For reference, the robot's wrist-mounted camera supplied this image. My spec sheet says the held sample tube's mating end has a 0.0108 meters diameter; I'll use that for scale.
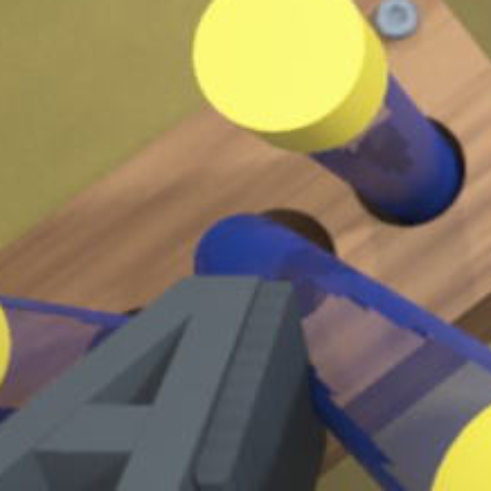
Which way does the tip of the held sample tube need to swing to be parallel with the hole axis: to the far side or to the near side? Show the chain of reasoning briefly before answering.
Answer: Tip at [243, 260]
50 mm back along its center line: [359, 353]
If it were straight, that would be at [33, 187]
The difference has a component of 332.6 px to the near side
At about 13.11 px/mm, that's 332.6 / 13.11 = 25.4 mm
Its tail end leans asin(25.4 / 50) = 31° that way, so its tip points to the far side
=> Near side
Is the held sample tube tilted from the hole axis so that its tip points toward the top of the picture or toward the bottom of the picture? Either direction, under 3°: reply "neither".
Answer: Up
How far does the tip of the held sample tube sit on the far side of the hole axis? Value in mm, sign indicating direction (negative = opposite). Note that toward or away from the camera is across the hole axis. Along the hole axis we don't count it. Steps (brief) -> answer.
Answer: Tip at [243, 260], hole at [278, 266]
Gap along the axis ≈ 5.6 mm
Pushed straight in, it lands at [258, 265]
Its miss has a component of 18.9 px to the far side
Scale that way ≈ 8.58 px/mm
Offset = 18.9 / 8.58 = 2.2 mm
=> 2.2
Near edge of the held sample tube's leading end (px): [285, 272]
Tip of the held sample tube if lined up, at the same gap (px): [264, 261]
